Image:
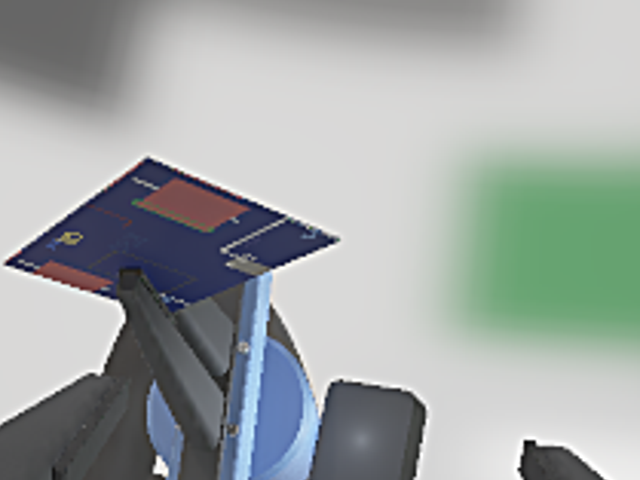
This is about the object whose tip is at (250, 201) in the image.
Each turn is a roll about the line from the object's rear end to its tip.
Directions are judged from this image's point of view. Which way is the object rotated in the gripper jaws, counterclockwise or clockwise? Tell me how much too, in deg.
Counterclockwise, 1°

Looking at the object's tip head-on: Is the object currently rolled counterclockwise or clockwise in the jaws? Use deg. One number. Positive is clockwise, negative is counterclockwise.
-1

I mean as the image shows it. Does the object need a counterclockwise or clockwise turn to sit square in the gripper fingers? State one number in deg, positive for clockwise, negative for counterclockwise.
1

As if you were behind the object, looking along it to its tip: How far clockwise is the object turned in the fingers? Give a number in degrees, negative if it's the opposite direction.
1
